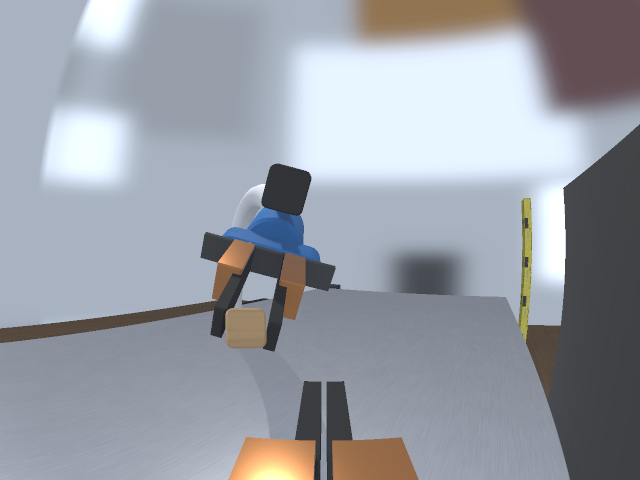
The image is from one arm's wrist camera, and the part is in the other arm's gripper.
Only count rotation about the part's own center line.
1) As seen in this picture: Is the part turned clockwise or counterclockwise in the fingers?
Counterclockwise

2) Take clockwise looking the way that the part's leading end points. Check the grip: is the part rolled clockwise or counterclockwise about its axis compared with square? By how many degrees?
15° clockwise

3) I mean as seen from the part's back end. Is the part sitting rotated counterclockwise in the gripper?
No
